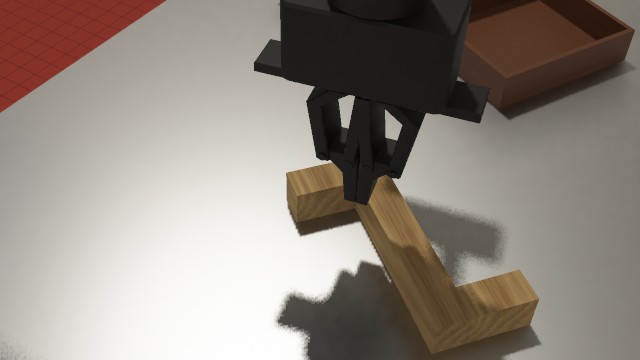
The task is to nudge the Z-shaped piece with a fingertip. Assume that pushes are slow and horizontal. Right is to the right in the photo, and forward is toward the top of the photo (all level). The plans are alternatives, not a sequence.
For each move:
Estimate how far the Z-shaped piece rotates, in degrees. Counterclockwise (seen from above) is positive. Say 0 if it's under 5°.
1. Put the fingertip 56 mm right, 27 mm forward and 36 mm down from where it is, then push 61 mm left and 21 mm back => 31
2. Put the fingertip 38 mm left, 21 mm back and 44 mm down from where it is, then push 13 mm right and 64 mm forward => -20
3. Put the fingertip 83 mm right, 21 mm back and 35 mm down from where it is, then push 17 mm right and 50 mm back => -19
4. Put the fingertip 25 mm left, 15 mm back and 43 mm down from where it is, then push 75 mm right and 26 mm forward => -36
